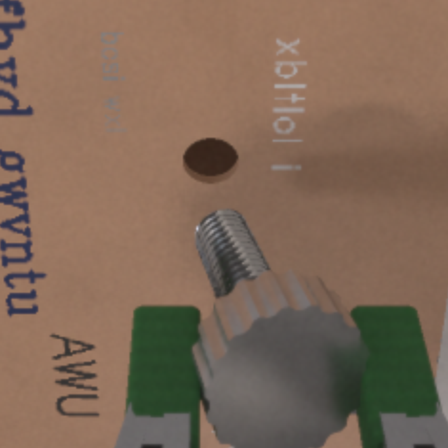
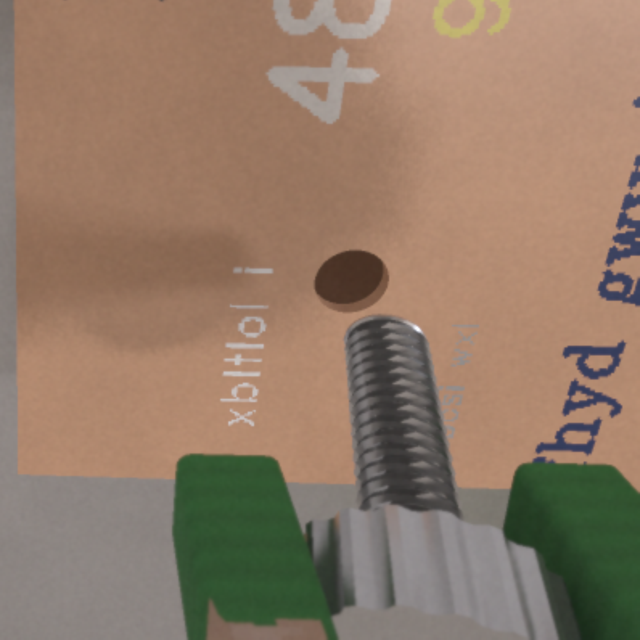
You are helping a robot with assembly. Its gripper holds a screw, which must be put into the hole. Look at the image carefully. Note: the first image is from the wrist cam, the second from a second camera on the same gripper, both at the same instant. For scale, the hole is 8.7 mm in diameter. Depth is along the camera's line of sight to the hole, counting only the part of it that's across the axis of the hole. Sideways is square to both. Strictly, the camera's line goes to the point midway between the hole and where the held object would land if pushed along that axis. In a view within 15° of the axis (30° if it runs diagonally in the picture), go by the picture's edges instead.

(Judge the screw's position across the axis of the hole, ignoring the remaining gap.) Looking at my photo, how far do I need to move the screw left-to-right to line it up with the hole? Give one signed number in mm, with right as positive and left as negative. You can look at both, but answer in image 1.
-1.3 mm
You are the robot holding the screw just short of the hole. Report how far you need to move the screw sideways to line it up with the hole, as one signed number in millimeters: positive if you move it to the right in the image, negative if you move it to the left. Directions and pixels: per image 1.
-1.3 mm
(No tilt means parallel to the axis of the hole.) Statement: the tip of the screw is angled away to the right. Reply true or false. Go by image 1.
false
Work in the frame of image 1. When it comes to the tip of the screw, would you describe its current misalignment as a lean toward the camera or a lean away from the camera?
Away
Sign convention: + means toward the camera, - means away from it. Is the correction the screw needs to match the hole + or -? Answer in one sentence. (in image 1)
The correction is +.
